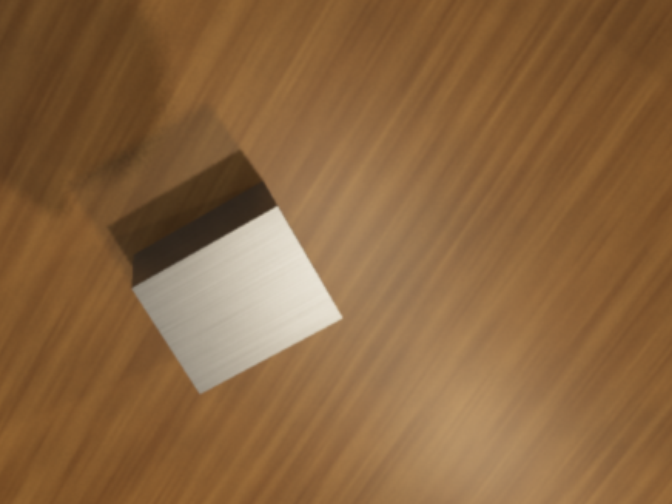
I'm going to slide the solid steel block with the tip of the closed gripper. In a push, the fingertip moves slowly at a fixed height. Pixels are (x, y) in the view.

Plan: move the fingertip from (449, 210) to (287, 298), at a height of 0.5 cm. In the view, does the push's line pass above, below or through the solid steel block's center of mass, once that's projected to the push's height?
Below it

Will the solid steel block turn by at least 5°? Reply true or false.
true
